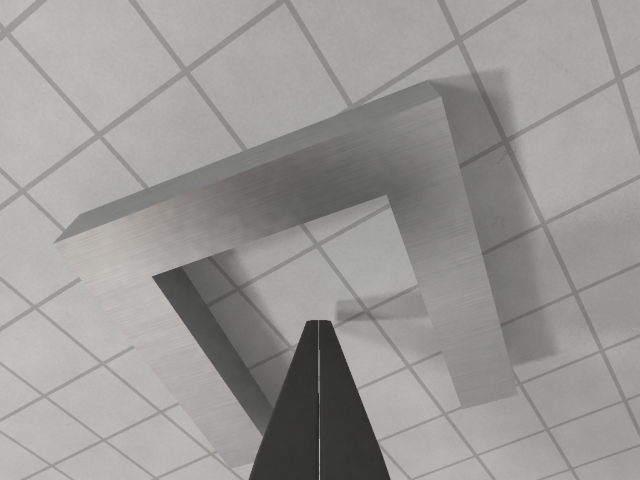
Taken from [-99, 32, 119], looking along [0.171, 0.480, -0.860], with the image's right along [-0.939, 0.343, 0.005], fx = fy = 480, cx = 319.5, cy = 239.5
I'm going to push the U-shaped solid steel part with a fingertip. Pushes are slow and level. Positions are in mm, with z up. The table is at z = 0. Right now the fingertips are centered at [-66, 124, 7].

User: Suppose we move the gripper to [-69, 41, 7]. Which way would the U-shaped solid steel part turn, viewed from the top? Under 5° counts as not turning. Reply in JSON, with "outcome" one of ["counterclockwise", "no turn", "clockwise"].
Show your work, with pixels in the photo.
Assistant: The push goes from [318, 328] to [202, 55].
In the photo, it goes mostly up.
The center of mass is at [297, 284].
The push's line passes through the center of mass.
Pushing up, through the center of mass, slides it with almost no turn.
Answer: {"outcome": "no turn"}
